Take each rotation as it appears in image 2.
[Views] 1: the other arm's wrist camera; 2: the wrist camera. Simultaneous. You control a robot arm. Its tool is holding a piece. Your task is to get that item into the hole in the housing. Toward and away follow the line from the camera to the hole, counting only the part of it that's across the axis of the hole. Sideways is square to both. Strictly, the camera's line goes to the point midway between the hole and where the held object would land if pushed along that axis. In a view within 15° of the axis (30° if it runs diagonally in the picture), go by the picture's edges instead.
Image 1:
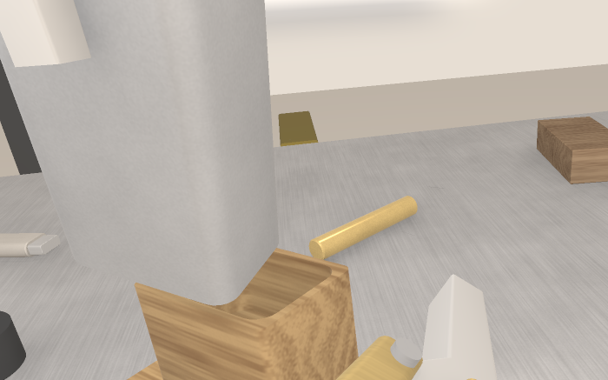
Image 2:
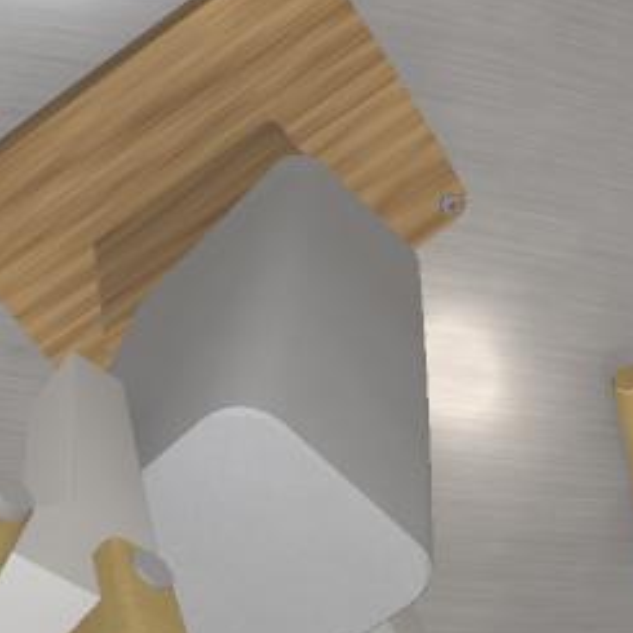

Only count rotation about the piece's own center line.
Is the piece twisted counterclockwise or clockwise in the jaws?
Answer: Clockwise
